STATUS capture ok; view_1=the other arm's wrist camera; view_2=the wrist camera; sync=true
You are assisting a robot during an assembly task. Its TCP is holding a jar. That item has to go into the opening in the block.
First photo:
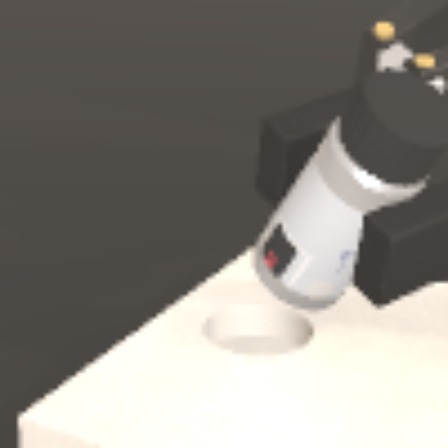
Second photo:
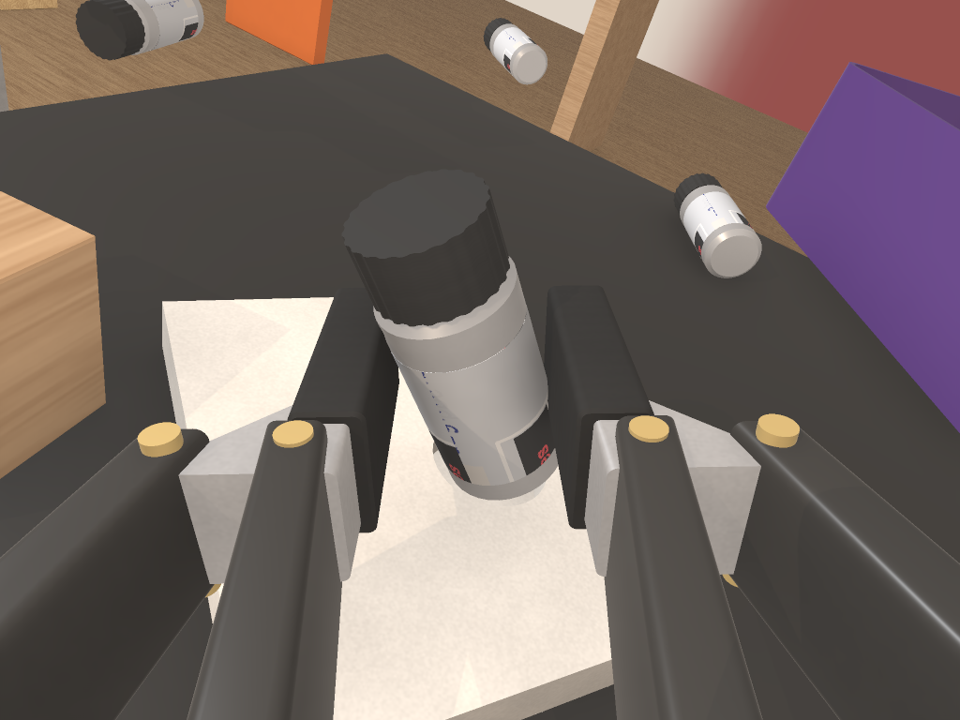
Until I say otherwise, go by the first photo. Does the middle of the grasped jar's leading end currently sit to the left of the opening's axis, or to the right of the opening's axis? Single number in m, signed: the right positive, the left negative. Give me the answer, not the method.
0.0077
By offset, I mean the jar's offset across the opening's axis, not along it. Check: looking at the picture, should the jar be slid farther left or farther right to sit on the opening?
Farther left
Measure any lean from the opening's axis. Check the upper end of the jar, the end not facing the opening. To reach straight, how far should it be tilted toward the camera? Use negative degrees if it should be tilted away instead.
-22°
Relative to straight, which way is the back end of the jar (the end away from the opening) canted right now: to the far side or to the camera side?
Camera side
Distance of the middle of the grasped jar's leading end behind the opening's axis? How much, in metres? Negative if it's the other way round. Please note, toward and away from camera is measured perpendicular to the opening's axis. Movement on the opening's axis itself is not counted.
0.0060
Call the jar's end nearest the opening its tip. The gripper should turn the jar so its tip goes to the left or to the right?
So the tip goes to the right.
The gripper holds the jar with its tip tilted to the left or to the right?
The tip is tilted to the left.
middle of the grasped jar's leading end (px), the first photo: [294, 275]
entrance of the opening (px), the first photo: [258, 329]
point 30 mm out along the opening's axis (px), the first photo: [263, 209]
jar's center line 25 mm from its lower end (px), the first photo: [342, 206]
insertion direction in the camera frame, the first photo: [-0.04, 0.88, 0.47]
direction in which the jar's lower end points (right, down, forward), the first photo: [-0.41, 0.57, 0.71]
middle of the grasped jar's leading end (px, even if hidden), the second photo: [507, 456]
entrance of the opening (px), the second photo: [490, 458]
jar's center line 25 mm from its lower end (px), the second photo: [473, 366]
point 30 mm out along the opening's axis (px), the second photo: [535, 351]
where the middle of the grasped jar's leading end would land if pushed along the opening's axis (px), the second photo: [491, 493]
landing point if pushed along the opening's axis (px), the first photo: [292, 318]
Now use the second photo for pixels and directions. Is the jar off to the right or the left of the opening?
It's off to the right.
